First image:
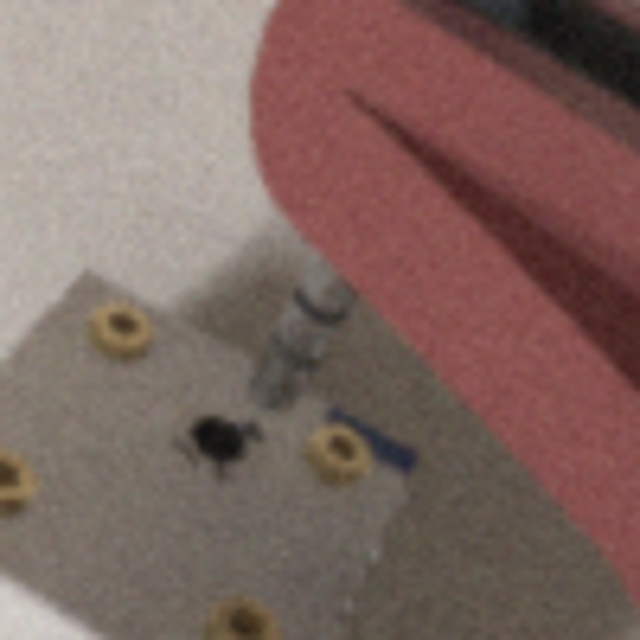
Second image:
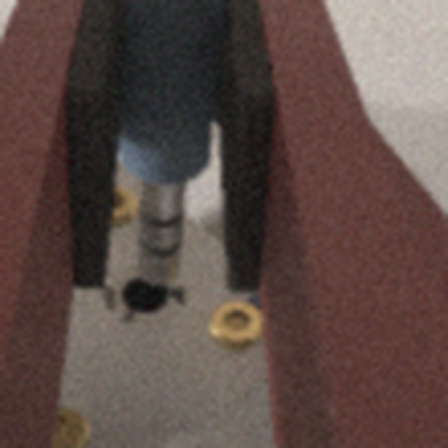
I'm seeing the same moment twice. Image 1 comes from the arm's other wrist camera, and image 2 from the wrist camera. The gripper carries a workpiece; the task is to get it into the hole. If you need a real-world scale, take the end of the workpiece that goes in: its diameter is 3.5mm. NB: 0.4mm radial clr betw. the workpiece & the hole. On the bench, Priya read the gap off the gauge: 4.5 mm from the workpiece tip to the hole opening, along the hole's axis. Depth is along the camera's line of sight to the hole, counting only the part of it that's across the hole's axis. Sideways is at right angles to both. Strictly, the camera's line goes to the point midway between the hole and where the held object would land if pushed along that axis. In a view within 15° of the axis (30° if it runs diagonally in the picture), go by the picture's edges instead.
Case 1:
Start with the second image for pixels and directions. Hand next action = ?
Move the workpiece 1 mm to the left and 1 mm further from the camera. Then push it straight in.
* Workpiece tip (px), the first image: (267, 399)
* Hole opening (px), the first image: (218, 440)
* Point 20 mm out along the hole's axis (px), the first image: (348, 192)
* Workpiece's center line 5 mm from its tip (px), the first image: (301, 339)
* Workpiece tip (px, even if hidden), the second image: (158, 273)
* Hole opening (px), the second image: (145, 295)
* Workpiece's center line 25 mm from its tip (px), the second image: (172, 33)
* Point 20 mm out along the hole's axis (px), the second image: (144, 129)
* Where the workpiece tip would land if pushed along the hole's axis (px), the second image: (157, 304)
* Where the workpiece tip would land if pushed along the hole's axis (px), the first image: (239, 449)
